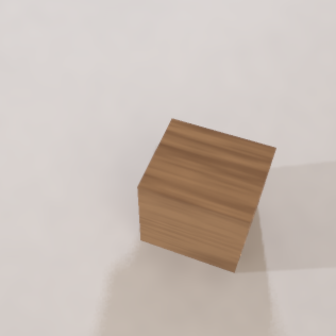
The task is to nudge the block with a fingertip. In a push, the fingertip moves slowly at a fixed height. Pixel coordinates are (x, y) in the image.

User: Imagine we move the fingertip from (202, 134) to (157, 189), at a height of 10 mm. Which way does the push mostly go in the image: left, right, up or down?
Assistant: down

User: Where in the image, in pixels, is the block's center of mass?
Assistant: (203, 197)

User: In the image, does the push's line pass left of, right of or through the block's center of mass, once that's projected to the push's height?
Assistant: Left of it

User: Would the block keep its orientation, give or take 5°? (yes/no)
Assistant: no
